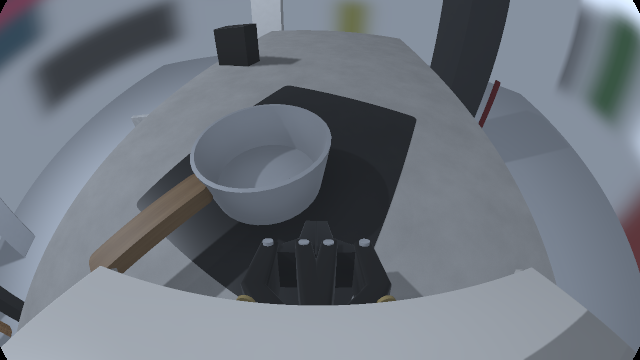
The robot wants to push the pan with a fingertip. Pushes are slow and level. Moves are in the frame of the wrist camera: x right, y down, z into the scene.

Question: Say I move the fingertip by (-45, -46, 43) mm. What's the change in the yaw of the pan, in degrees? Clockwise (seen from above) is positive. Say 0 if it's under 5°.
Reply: 0
